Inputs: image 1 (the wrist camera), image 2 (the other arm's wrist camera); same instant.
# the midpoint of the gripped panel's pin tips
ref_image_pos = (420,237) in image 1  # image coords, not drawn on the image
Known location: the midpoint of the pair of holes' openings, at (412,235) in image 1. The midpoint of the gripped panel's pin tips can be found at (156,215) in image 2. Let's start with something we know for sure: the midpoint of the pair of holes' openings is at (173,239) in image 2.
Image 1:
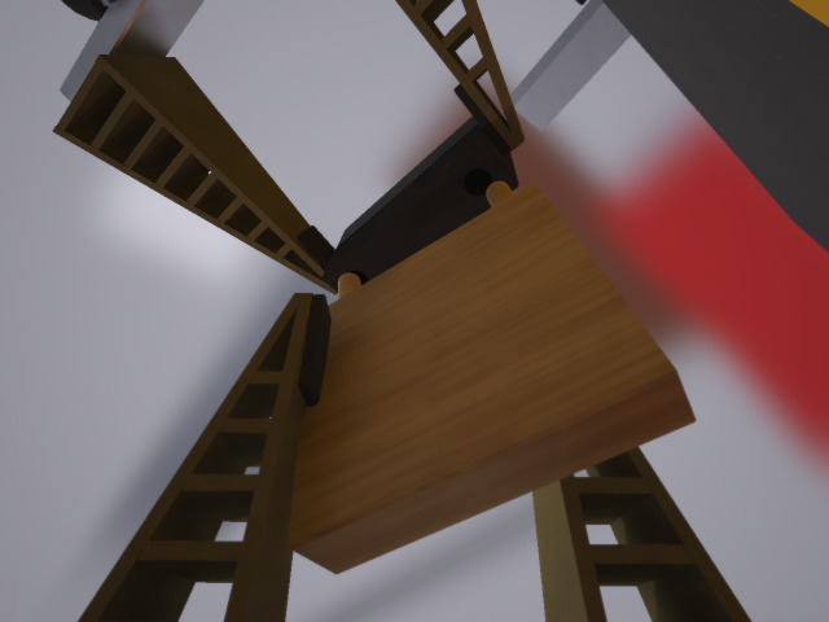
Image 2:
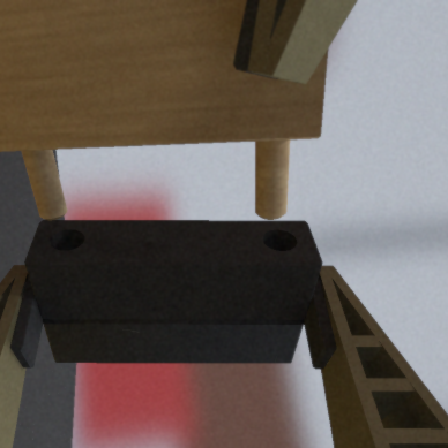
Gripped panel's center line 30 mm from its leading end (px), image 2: (130,13)
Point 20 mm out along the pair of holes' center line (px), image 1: (403,278)
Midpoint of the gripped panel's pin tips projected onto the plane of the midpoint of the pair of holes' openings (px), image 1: (421,227)
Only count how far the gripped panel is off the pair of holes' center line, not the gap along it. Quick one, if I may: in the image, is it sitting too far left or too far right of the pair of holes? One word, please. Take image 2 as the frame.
left
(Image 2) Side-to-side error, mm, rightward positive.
-2.9 mm
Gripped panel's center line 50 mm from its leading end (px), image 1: (461,411)
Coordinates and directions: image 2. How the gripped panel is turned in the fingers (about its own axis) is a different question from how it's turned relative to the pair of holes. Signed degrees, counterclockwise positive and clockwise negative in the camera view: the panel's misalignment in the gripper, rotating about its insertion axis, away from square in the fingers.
32°
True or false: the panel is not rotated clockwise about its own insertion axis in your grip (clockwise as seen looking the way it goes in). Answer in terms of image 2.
True
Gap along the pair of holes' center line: 5.5 mm
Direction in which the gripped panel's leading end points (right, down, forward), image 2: [0.10, 0.84, 0.54]
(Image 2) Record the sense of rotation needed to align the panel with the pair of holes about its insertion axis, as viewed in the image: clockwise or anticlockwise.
anticlockwise
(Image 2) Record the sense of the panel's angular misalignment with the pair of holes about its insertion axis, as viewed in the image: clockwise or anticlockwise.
clockwise
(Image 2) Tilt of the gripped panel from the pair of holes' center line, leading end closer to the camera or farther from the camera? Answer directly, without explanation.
Closer
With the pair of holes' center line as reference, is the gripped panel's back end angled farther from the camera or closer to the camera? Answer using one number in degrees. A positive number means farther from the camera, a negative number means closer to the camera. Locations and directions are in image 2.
10
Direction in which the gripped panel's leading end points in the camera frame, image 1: [-0.11, -0.60, 0.79]
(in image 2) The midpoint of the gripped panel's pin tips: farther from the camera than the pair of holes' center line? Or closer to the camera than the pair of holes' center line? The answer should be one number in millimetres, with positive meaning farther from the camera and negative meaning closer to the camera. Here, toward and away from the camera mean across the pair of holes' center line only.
0.0
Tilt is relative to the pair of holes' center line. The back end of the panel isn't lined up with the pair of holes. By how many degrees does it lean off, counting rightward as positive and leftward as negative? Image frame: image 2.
-5°
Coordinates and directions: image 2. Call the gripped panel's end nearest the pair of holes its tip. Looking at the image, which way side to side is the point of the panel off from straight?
Right
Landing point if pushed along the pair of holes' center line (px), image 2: (157,240)
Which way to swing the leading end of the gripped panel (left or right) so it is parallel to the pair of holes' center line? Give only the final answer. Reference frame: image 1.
Right
